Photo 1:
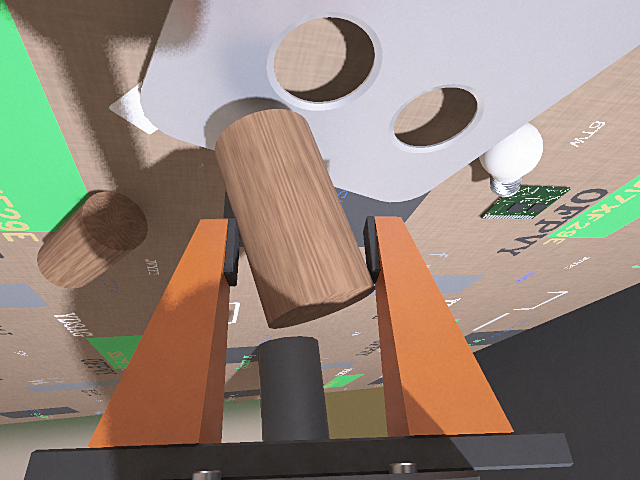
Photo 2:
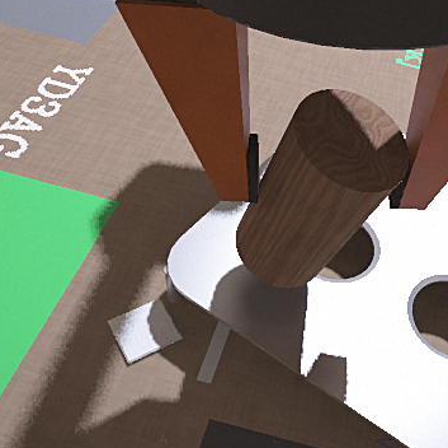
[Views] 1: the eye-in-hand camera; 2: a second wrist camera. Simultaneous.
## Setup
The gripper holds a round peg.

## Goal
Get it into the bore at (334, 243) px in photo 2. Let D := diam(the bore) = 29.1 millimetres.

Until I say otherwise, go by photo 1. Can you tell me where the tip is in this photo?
(263, 142)
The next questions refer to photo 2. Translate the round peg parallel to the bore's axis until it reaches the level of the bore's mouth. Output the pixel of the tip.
(276, 270)
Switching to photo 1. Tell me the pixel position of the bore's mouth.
(324, 67)
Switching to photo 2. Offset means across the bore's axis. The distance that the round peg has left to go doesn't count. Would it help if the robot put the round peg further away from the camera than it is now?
Yes
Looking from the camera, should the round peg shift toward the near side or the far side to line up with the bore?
Far side
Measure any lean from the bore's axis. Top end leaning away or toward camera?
toward
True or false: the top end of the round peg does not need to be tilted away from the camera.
False
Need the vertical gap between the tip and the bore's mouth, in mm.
14.1 mm
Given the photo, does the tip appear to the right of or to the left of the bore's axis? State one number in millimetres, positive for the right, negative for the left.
-16.8
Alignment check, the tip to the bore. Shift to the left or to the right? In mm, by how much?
right, 16.8 mm
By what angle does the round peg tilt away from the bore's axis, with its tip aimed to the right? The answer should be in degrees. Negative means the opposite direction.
-14
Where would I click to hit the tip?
(281, 244)
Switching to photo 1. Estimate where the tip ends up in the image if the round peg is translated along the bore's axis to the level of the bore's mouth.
(260, 107)
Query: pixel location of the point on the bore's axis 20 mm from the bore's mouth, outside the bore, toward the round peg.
(334, 120)
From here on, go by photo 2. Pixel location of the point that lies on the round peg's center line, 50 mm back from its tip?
(350, 143)
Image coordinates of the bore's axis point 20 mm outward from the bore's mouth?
(345, 205)
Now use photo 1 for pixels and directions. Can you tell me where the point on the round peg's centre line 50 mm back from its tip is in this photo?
(320, 301)
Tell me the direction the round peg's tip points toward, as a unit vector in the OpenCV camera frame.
[-0.34, -0.89, 0.31]
